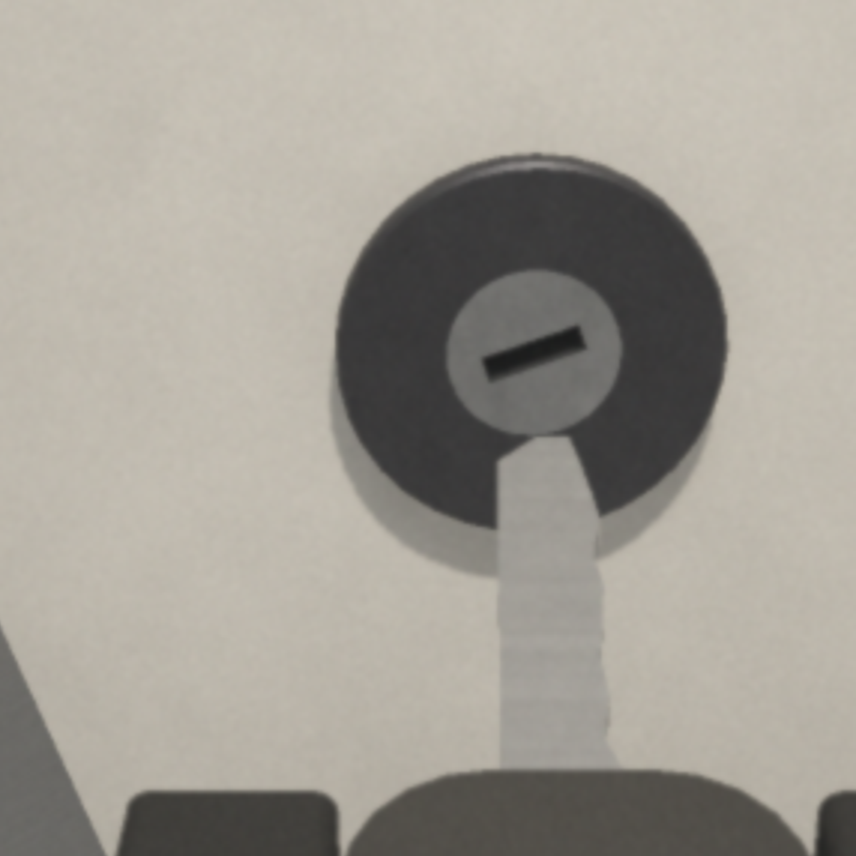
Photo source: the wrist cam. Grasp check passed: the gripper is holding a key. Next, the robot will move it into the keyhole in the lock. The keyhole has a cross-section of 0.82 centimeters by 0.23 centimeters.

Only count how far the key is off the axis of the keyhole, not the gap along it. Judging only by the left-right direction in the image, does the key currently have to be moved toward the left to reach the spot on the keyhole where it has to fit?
No

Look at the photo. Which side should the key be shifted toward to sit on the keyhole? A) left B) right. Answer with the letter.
B

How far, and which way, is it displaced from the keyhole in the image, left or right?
1 mm left

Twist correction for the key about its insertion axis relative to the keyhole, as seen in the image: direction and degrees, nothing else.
counterclockwise 18°

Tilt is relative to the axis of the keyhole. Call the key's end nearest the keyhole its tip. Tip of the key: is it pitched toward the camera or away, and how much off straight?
Toward, 8°

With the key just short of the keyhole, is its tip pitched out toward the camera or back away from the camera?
Out toward the camera

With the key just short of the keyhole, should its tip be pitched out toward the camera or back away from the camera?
Back away from the camera

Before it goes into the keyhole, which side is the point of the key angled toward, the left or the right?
It's angled toward the right.

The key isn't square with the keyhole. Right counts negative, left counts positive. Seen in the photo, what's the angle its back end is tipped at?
7°

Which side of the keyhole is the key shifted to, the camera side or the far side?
The far side, 1 mm.
